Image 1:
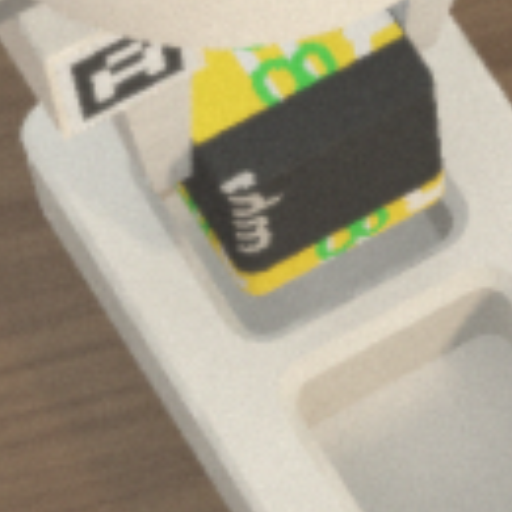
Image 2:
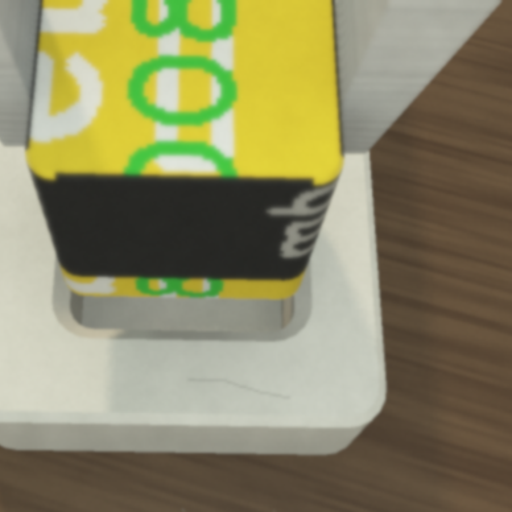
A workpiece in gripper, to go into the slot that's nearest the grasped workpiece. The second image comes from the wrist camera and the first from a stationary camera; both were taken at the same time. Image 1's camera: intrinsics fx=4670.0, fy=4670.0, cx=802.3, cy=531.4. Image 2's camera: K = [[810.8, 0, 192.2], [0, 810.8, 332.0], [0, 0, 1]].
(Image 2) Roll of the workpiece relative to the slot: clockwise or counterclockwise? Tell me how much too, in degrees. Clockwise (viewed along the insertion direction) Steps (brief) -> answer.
Across its leading end, its midline runs from (74, 191) to (294, 196)
Matched to the slot, that would run from (74, 191) to (294, 196)
So it's rolled about 0°
Answer: 0°

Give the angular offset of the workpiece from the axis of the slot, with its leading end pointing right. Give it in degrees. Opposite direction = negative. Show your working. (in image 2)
Leading end at (184, 193)
20 mm back along its center line: (186, 93)
If it were straight, that would be at (186, 93)
The difference has a component of 0.0 px left
At about 9.97 px/mm, that's 0.0 / 9.97 = 0.0 mm
Its back end leans asin(0.0 / 20) = 0° that way
Answer: 0

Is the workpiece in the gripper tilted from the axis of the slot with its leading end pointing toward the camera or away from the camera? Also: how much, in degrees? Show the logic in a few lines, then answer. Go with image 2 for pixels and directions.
Leading end at (184, 193)
20 mm back along its center line: (186, 93)
If it were straight, that would be at (186, 93)
The difference has a component of 0.0 px away from the camera
At about 8.35 px/mm, that's 0.0 / 8.35 = 0.0 mm
Its back end leans asin(0.0 / 20) = 0° that way
Answer: 0°
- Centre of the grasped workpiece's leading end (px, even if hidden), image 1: (293, 159)
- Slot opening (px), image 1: (298, 187)
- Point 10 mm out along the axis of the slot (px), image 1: (291, 149)
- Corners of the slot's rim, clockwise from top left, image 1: (134, 152), (342, 42), (462, 223), (252, 336)
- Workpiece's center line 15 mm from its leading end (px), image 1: (283, 100)
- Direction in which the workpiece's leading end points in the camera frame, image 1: [-0.02, 0.39, 0.92]
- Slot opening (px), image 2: (183, 221)
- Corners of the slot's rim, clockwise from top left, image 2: (80, 125), (290, 130), (297, 327), (66, 323)
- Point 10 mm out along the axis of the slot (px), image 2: (184, 182)
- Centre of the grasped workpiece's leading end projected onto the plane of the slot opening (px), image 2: (183, 221)
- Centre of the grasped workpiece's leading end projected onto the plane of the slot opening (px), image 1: (298, 187)
